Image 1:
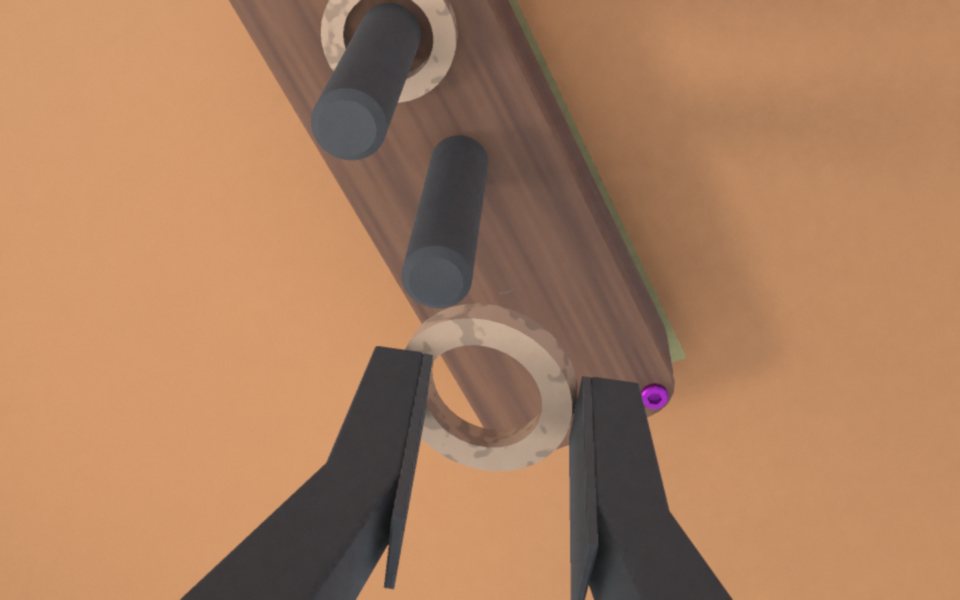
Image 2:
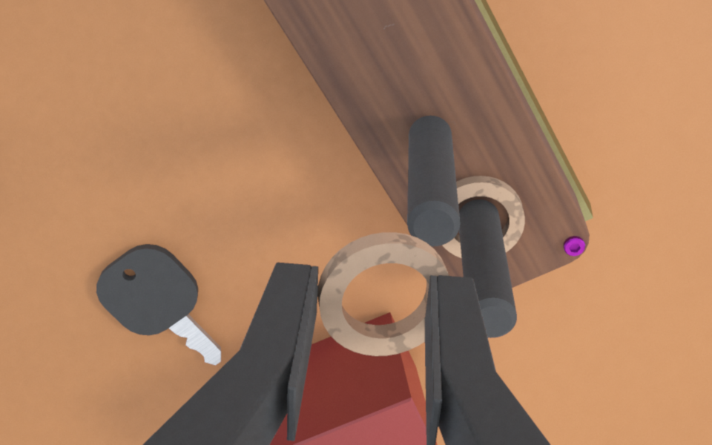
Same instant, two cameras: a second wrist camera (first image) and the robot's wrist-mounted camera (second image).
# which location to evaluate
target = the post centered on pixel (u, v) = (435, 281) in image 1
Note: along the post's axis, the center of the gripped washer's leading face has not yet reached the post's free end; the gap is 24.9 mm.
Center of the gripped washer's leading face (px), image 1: (489, 380)
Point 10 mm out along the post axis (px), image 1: (429, 314)
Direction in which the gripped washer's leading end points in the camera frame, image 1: [0.25, -0.48, 0.84]
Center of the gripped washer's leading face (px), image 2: (383, 288)
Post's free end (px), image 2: (433, 227)
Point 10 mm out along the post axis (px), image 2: (434, 251)
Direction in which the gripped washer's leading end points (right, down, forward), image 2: [-0.13, -0.48, 0.87]
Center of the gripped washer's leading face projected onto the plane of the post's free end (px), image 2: (386, 222)
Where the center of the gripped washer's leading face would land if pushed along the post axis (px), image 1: (498, 291)

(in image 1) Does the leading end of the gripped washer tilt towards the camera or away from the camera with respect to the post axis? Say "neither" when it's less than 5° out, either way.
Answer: neither

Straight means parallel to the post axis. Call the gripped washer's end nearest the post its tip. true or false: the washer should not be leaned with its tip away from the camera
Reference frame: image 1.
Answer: false

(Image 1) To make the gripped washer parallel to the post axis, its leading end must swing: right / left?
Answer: Left

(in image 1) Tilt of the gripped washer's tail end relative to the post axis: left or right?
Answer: Left

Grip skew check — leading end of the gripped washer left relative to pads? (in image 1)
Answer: No

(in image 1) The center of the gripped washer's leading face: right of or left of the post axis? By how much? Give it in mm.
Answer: Right, 10 mm

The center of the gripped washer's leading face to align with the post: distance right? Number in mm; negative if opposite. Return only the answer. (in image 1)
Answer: -10
